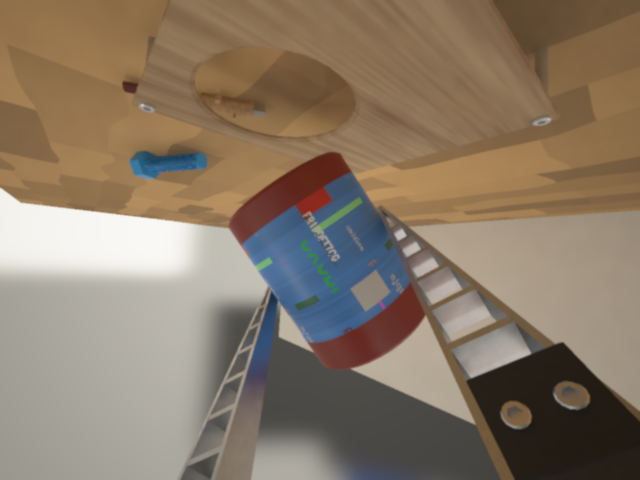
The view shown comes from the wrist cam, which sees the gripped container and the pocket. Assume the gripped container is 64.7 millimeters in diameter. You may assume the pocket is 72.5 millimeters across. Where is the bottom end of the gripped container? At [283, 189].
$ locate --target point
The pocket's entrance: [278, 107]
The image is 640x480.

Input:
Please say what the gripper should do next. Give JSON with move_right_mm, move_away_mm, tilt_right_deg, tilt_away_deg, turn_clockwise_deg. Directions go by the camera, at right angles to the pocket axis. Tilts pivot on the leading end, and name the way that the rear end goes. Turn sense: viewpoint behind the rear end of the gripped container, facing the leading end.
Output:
{"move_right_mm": -5.2, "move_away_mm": -9.0, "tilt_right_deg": -38, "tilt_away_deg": -2, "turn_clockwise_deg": 0}

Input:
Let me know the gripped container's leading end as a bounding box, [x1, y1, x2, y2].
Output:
[229, 151, 334, 223]

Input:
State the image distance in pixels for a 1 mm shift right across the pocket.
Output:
2.2

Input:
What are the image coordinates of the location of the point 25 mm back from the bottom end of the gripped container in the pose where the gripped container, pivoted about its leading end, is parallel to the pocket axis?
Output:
[280, 239]

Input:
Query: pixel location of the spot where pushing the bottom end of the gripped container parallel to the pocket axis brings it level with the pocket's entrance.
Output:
[288, 118]

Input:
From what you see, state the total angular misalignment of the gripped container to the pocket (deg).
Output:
37.6
